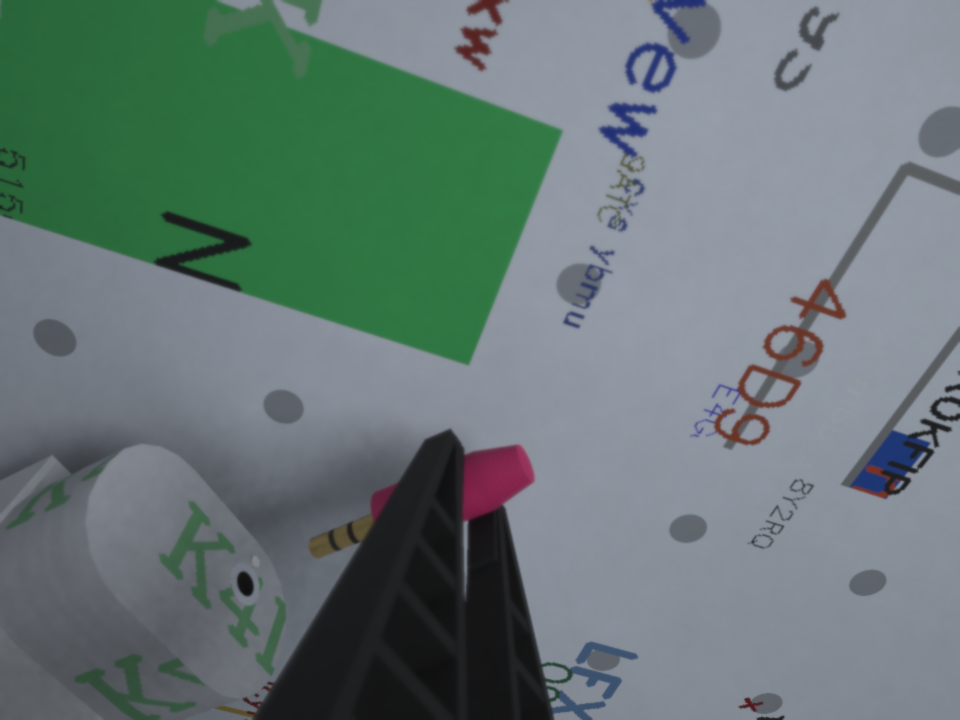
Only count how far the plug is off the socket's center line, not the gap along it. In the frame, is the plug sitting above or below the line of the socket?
Above
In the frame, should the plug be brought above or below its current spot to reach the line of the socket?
Below
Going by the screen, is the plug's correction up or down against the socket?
The correction is down on the screen.
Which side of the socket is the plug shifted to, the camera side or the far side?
The far side, 2.0 mm.
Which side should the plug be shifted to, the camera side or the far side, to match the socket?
The camera side, 2.0 mm.
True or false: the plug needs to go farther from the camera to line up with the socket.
False
